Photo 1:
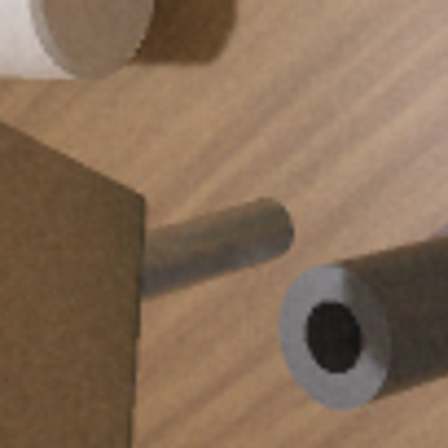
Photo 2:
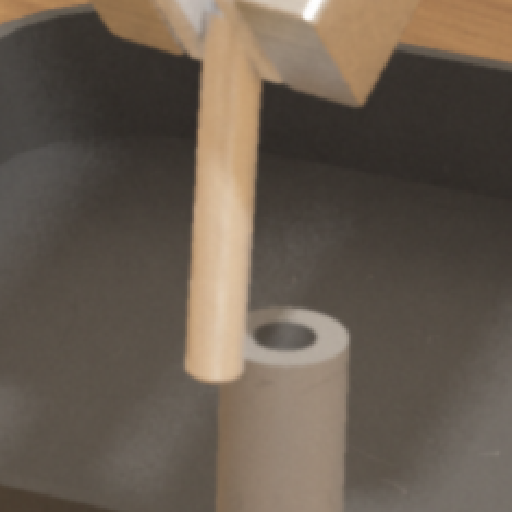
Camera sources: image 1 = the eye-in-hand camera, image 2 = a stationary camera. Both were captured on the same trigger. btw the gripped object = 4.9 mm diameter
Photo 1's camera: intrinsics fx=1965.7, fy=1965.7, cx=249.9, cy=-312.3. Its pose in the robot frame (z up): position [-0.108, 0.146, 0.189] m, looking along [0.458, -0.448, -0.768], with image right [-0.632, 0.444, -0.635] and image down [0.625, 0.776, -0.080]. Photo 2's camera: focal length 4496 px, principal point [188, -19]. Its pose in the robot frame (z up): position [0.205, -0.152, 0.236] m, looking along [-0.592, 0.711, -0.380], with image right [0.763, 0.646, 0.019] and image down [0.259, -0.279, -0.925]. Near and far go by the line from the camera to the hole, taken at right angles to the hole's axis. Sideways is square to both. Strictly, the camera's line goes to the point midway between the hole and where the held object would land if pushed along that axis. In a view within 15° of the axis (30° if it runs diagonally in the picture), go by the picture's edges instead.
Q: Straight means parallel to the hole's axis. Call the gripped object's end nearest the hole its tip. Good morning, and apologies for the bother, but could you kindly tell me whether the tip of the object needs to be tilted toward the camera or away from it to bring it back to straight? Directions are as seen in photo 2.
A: Away
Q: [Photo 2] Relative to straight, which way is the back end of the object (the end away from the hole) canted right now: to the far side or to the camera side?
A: Far side
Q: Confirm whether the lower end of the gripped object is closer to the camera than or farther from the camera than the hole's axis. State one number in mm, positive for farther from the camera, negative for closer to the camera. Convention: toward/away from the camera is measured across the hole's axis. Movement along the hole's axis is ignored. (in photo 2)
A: -8
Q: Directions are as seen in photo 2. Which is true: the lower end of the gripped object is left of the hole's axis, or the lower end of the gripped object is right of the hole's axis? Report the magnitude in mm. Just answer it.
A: Left, 6 mm
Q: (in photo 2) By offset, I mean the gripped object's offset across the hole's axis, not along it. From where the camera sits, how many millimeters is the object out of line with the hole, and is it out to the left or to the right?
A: 6 mm, to the left
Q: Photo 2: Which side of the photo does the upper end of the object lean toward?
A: The right.
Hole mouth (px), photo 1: [333, 336]
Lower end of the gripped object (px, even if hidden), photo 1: [272, 227]
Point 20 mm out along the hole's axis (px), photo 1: [163, 385]
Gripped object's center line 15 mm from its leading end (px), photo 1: [153, 263]
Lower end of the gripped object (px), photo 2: [214, 373]
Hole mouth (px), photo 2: [284, 336]
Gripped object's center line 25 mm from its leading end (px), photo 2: [230, 95]
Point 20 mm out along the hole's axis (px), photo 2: [290, 122]
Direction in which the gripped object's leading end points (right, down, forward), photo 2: [-0.05, 0.94, 0.33]
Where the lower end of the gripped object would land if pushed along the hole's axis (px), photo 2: [213, 376]
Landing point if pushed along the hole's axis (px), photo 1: [274, 227]
